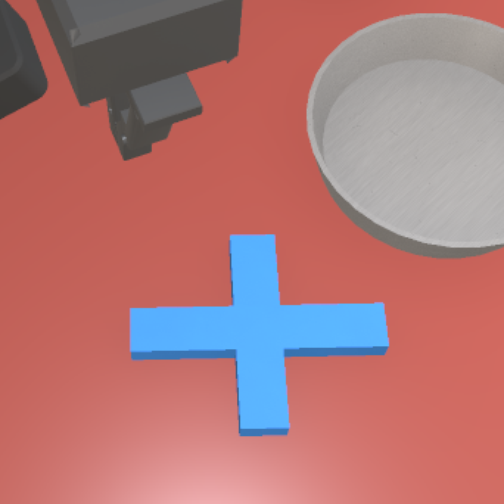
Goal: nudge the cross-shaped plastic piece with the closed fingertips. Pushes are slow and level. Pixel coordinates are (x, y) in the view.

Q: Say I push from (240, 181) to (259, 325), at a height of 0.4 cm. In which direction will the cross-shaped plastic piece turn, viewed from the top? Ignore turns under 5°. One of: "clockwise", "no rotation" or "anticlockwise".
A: no rotation
